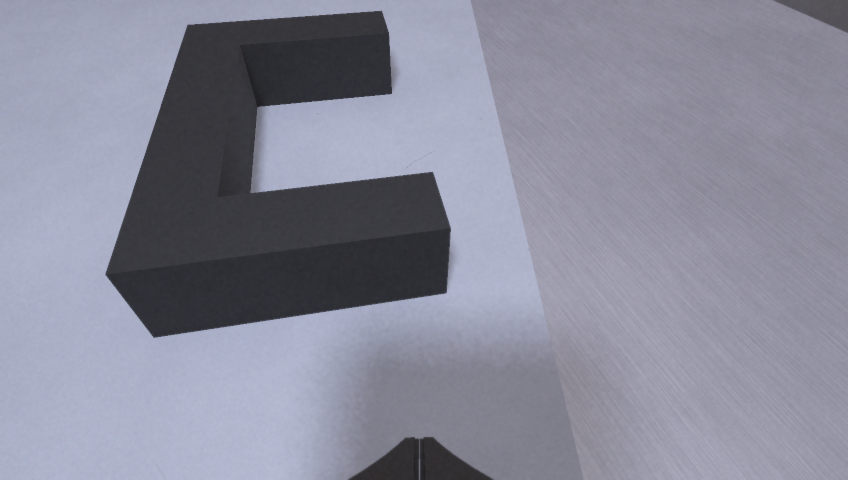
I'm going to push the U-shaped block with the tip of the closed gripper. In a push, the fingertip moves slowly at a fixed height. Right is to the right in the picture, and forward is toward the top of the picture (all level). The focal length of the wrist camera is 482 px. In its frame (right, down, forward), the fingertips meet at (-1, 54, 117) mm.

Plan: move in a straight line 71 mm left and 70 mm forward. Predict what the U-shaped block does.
It slides, and turns clockwise by about 10° (seen from above).

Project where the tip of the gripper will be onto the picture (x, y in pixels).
(210, 247)
